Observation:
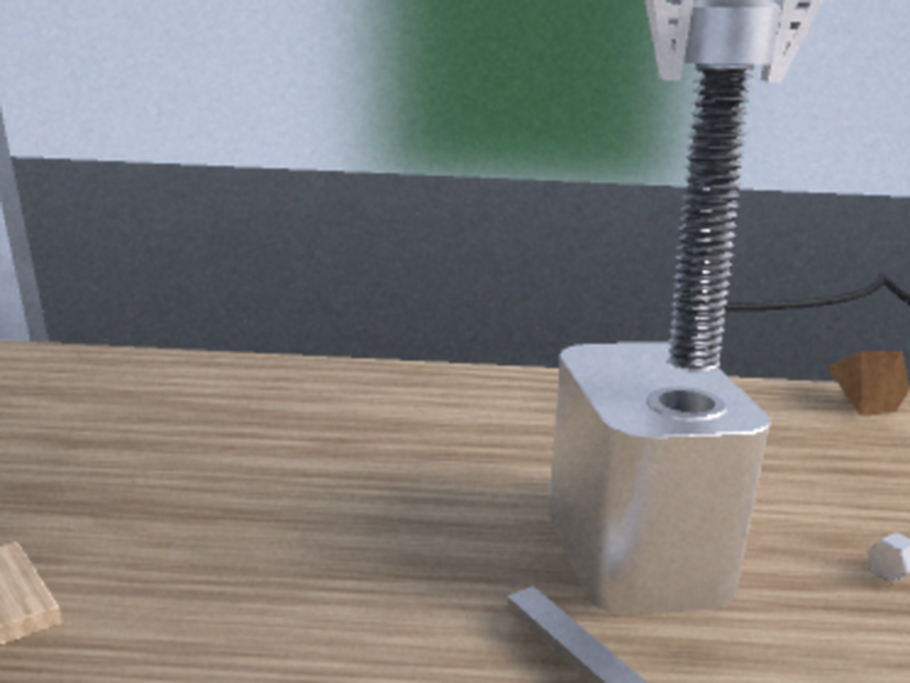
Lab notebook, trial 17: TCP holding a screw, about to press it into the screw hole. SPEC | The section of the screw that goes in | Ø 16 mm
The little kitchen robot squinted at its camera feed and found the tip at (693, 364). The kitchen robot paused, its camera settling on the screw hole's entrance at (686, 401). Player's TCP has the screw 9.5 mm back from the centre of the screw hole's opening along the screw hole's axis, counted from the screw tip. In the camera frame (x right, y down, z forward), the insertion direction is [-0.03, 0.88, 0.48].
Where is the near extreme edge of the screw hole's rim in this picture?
(685, 412)
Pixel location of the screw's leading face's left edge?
(668, 362)
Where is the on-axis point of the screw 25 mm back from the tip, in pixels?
(701, 281)
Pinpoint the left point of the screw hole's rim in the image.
(658, 397)
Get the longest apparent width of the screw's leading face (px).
49
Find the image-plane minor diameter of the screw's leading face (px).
14
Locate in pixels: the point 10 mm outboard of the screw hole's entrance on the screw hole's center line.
(691, 370)
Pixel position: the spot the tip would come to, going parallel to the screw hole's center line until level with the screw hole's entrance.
(688, 393)
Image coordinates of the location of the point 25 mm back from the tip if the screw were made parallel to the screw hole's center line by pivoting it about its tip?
(705, 283)
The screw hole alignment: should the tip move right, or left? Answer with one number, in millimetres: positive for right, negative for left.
0
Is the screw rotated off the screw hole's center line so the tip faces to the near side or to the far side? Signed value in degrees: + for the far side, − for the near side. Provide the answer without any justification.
-3
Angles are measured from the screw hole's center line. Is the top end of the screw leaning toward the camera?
No
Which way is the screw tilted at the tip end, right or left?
Right
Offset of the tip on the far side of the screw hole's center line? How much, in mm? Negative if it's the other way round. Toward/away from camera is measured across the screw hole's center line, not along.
+6
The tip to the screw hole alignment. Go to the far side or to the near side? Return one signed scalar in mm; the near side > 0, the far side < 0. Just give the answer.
+6
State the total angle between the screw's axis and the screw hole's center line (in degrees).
4
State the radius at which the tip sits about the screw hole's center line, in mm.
6
